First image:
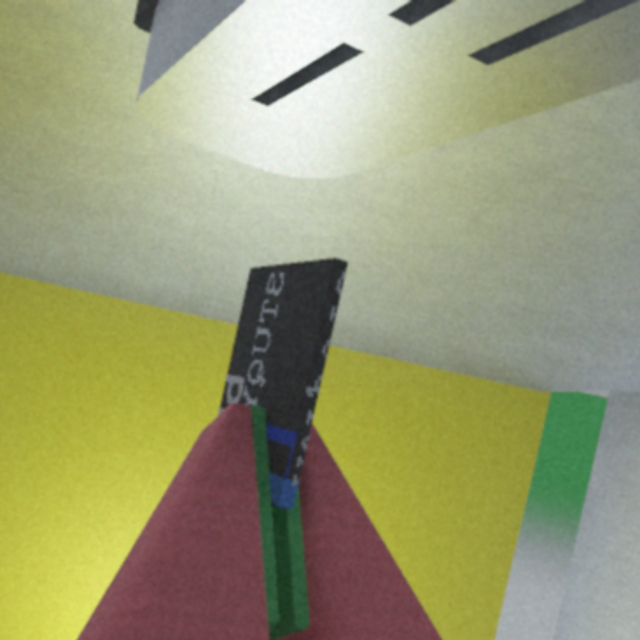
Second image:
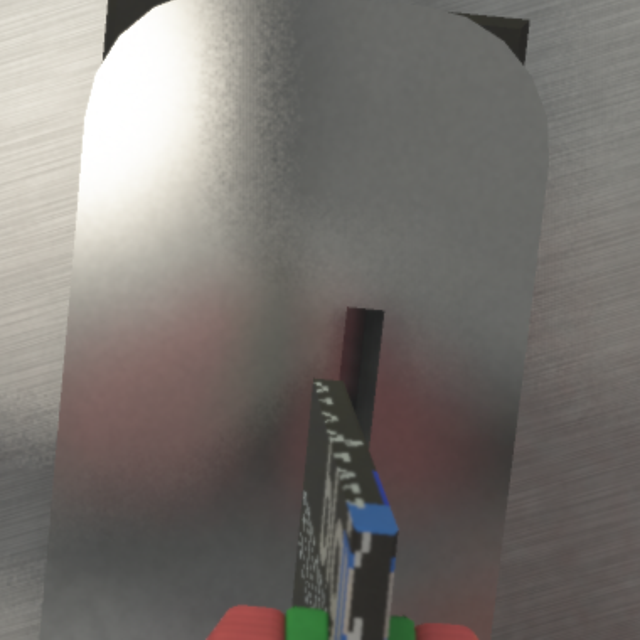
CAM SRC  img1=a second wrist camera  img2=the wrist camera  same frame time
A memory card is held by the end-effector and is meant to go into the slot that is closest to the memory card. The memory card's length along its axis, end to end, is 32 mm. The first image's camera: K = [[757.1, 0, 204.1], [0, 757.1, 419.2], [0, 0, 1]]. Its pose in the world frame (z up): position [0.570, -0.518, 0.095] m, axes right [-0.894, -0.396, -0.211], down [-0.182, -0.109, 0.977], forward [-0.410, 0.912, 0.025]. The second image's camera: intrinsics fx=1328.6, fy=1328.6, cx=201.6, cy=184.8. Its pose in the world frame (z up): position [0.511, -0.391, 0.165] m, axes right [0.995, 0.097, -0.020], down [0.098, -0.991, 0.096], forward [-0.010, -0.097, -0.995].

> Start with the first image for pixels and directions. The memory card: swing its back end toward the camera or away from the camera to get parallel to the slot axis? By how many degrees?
toward, 2°

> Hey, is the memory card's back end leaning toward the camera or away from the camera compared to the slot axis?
away

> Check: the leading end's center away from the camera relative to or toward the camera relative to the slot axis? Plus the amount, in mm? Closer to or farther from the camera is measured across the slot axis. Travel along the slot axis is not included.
away, 2.0 mm

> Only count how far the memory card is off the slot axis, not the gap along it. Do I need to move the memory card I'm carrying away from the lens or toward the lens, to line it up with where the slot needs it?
I need to move it toward the lens.
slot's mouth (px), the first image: (301, 78)
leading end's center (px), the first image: (294, 264)
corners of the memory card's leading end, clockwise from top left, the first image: (250, 267), (334, 256), (348, 261), (262, 270)
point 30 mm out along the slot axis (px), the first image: (254, 295)
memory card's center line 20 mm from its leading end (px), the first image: (263, 405)
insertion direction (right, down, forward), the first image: [0.21, -0.98, -0.03]
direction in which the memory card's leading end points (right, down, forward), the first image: [0.21, -0.98, -0.05]
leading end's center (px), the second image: (312, 545)
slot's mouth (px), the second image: (350, 447)
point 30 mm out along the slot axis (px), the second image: (391, 580)
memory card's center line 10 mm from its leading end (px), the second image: (321, 599)
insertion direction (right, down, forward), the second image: [0.02, -0.10, 1.00]
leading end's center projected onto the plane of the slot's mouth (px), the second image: (295, 445)
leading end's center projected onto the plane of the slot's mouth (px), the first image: (332, 90)

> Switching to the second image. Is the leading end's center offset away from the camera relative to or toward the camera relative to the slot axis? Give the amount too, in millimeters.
toward, 1.4 mm

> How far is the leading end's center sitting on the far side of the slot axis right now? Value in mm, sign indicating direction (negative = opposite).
-1.4
